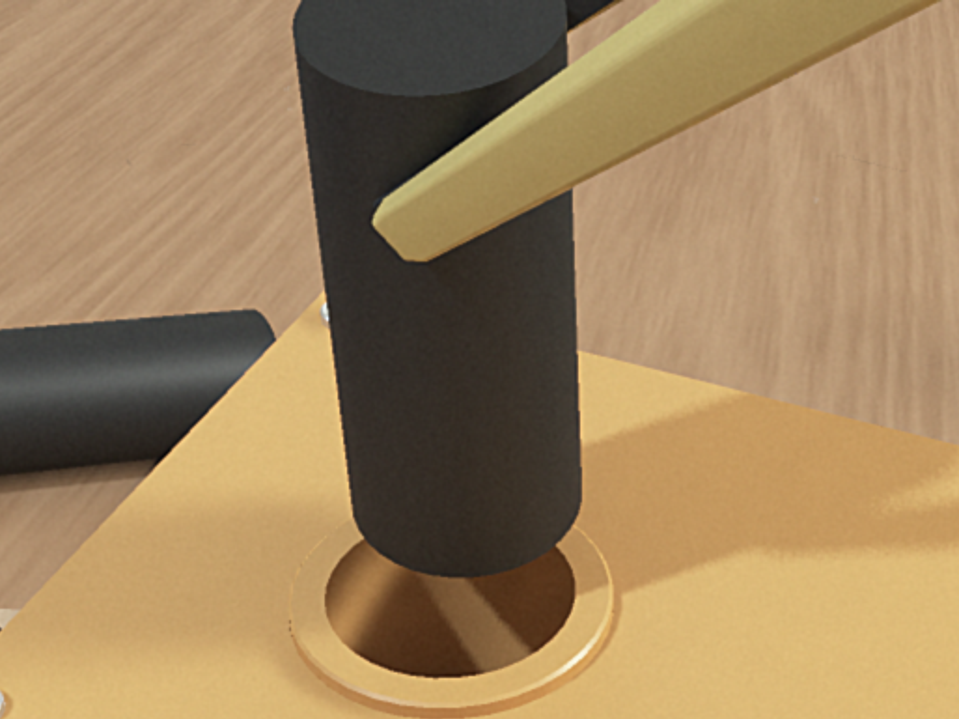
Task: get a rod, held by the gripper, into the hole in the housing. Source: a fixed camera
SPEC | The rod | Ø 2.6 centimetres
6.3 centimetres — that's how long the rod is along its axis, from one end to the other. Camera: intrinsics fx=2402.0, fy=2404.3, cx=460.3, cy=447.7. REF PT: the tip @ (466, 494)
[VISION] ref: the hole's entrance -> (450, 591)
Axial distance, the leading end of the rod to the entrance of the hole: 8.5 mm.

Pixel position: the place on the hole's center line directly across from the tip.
(445, 533)
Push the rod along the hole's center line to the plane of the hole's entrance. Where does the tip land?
(470, 552)
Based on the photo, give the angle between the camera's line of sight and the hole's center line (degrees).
49 degrees
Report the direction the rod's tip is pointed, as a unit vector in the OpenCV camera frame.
[0.06, 0.73, 0.68]
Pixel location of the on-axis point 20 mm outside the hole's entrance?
(439, 450)
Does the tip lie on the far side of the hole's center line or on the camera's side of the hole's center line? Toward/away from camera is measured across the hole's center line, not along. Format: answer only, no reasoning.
far side
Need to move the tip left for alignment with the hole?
yes
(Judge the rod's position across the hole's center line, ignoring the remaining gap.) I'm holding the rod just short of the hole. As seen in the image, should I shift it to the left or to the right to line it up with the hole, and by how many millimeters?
To the left, 2.6 mm
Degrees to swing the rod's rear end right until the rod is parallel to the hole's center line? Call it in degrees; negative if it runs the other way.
1
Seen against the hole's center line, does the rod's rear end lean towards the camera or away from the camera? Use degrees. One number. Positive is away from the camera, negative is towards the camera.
-5
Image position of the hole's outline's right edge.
(575, 582)
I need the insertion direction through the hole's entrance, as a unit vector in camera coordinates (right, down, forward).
[0.05, 0.79, 0.61]
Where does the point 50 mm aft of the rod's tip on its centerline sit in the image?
(437, 126)
